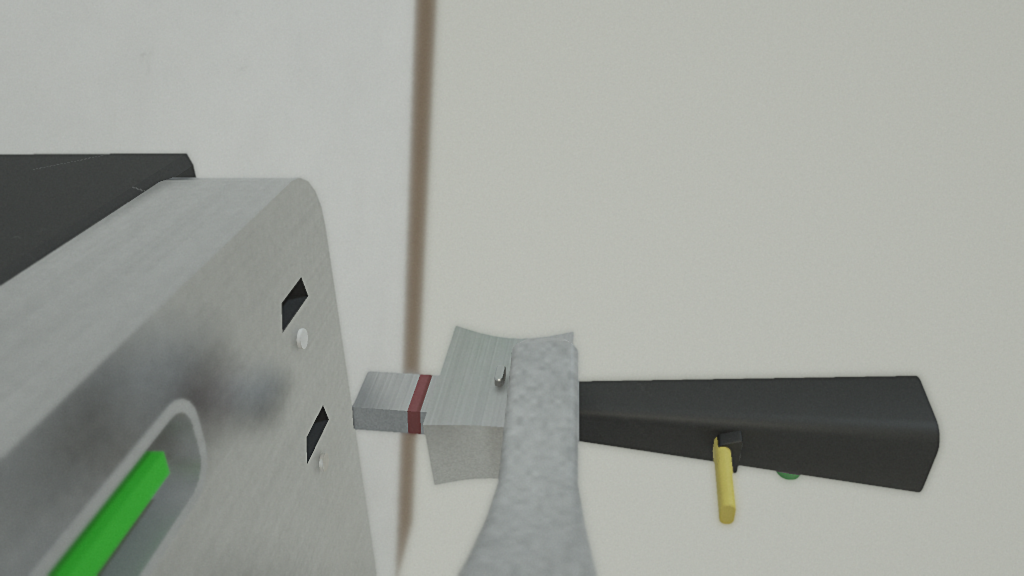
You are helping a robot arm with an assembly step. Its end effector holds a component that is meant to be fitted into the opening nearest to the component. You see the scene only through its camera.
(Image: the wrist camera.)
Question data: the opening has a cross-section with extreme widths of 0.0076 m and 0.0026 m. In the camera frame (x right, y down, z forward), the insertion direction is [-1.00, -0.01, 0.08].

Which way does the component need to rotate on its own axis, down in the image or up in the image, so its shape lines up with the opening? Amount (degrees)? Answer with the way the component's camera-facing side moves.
10° up
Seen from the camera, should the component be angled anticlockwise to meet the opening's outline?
No
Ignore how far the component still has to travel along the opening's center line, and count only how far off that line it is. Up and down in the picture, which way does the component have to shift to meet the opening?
Down
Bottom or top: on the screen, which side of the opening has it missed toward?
top
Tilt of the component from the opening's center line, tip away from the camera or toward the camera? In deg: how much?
4° away
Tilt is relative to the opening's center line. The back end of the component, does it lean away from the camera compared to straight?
No
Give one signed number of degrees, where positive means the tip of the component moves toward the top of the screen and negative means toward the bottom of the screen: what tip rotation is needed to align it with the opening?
-3
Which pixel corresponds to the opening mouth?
[316, 430]
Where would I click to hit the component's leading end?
[361, 396]
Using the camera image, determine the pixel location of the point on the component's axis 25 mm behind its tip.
[599, 412]
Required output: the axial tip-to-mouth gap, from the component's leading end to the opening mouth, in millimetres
5
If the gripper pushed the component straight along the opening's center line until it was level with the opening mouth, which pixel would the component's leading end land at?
[319, 395]
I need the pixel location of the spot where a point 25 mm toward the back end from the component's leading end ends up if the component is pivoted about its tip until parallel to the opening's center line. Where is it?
[599, 401]
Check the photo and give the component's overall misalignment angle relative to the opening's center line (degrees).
4
